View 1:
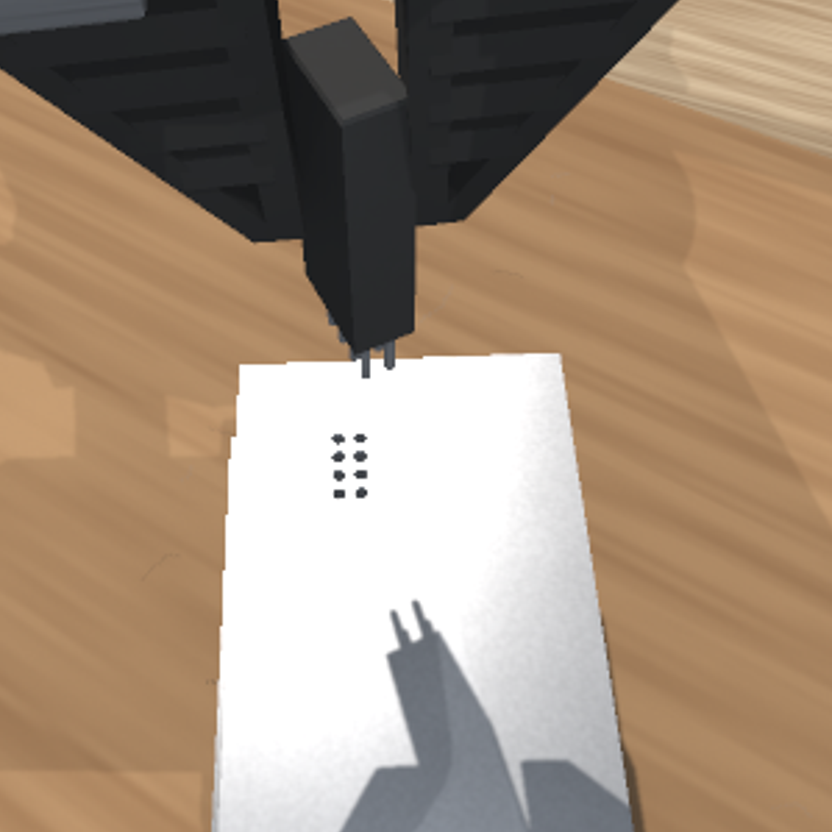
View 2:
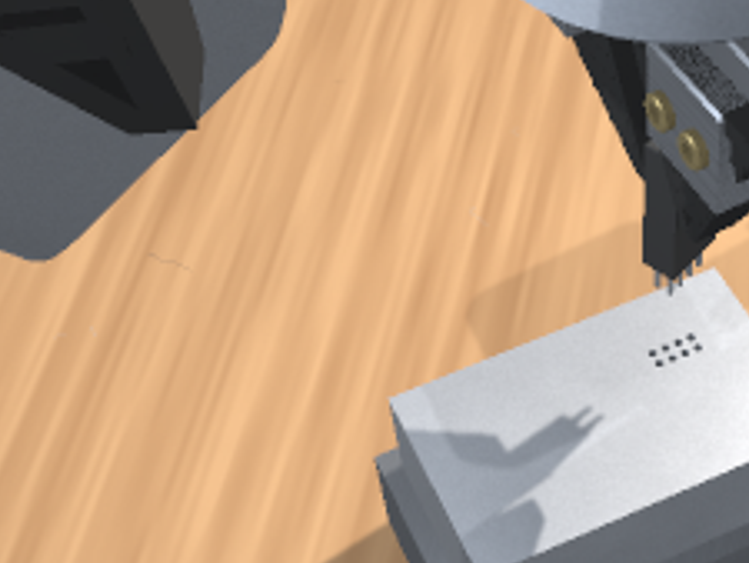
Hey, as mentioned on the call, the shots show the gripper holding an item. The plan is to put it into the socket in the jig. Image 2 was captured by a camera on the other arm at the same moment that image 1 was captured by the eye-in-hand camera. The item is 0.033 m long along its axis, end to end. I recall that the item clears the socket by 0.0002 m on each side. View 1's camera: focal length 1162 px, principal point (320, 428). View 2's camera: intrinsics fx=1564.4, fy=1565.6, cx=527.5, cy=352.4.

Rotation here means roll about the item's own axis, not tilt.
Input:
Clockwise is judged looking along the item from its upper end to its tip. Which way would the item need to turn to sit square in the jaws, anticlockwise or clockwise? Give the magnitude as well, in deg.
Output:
21.3 deg clockwise

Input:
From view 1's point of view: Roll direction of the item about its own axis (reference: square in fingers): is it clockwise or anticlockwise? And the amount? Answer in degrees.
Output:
21.3 deg anticlockwise

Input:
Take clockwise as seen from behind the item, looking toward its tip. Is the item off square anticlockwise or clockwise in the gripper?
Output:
anticlockwise
